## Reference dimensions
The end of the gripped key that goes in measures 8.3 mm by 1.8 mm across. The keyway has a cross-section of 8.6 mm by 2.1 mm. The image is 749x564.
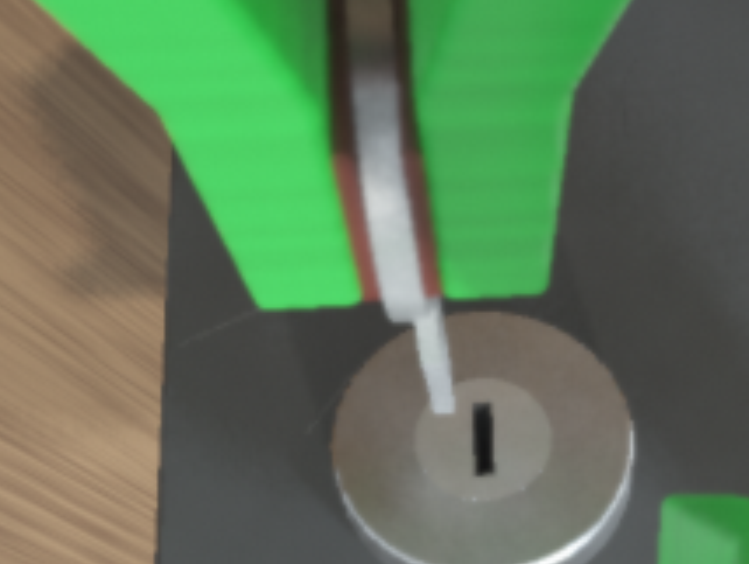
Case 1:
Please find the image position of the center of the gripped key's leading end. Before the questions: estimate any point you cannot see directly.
(443, 402)
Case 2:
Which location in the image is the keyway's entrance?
(483, 438)
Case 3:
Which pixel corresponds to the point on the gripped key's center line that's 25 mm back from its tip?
(418, 267)
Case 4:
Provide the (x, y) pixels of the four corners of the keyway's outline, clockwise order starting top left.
(471, 402), (492, 401), (494, 475), (474, 476)
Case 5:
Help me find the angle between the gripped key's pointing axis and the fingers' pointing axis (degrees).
3
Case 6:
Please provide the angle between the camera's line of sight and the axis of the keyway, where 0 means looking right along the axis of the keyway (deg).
28
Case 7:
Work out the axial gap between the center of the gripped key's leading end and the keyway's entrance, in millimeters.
6
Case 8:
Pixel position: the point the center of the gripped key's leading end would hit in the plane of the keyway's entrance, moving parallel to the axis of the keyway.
(448, 433)
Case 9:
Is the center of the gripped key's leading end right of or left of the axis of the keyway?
Left
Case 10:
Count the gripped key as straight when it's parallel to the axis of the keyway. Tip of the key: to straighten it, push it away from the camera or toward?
Toward
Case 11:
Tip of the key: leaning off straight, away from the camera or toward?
Away
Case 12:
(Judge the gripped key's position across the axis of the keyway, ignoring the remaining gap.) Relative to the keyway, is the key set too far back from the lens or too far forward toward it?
Too far back from the lens, 1 mm.
